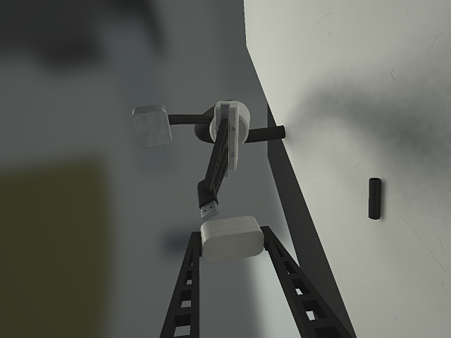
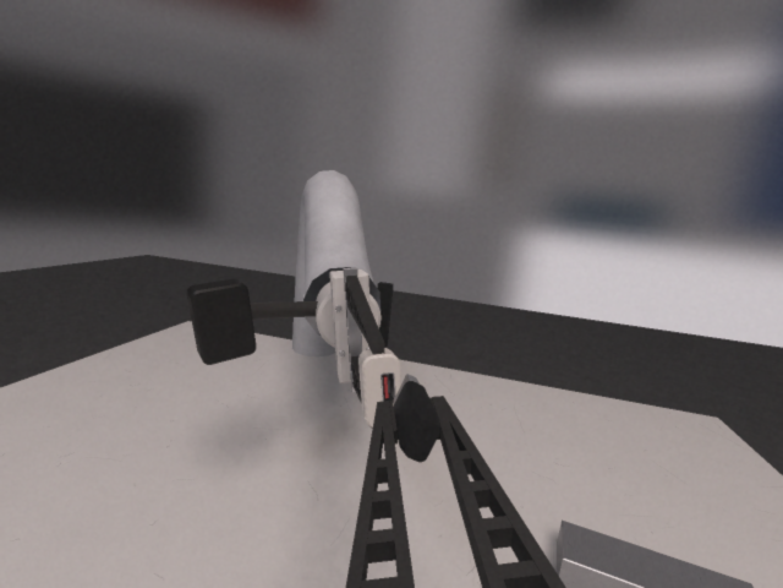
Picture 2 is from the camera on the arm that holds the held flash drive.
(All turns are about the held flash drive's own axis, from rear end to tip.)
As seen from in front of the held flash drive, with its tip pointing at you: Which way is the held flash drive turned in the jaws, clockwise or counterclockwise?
Counterclockwise
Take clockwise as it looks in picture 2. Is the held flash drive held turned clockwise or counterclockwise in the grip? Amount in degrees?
Clockwise, 30°
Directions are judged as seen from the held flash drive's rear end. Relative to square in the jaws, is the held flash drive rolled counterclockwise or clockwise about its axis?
Clockwise
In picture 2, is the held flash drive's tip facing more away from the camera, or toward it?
Away
